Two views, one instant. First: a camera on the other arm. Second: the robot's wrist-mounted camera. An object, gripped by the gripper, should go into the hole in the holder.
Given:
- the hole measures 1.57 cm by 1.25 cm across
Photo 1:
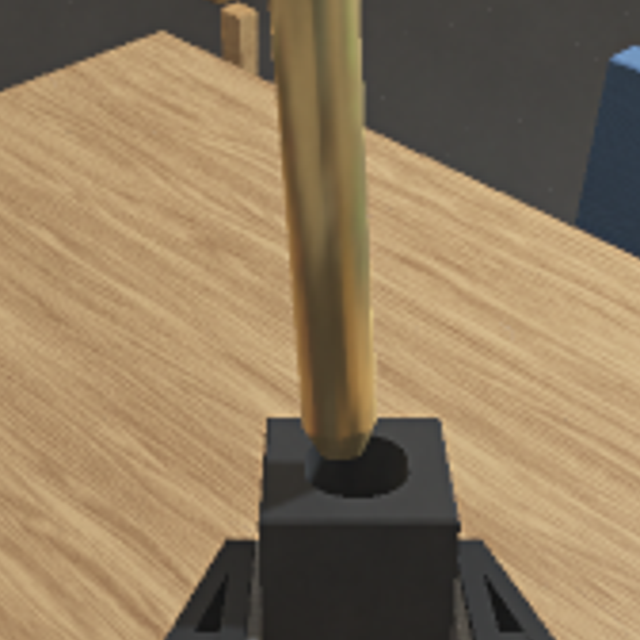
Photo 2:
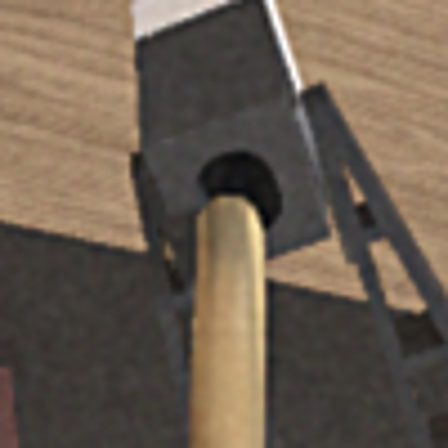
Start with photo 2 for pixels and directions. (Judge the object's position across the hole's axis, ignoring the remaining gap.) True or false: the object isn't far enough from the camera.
False
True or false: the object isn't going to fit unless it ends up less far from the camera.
True
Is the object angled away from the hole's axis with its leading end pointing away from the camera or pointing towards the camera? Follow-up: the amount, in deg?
away, 3°
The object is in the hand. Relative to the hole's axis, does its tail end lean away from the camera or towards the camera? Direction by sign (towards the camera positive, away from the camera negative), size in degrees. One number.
3
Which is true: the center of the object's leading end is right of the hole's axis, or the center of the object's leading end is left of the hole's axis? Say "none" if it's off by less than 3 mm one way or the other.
none
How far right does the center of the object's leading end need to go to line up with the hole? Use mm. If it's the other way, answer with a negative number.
2
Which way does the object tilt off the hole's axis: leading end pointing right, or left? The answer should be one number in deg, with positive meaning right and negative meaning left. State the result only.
4
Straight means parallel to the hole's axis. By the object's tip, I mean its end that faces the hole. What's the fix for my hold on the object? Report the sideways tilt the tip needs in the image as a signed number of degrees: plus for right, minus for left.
-4°
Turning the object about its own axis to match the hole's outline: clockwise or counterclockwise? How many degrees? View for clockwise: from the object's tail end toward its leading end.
counterclockwise, 2°
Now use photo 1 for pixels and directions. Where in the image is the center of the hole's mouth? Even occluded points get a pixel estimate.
(356, 464)
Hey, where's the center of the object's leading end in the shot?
(341, 447)
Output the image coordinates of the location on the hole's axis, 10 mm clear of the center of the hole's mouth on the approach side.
(357, 388)
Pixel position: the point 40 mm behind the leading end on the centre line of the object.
(319, 83)
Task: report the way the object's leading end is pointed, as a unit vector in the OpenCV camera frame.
[0.06, 0.86, 0.50]
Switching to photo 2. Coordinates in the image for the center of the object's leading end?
(231, 217)
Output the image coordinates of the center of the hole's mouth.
(239, 196)
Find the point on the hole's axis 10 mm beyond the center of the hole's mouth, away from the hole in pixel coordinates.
(243, 233)
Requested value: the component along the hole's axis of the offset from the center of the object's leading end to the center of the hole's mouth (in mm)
3 mm
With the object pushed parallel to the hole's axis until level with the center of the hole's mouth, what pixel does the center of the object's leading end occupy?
(230, 207)
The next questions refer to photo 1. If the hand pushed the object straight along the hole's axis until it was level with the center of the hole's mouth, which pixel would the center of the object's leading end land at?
(341, 469)
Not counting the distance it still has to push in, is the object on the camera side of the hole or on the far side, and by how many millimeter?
On the camera side, 1 mm.
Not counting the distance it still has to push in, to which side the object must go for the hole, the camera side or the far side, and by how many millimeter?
To the far side, 1 mm.
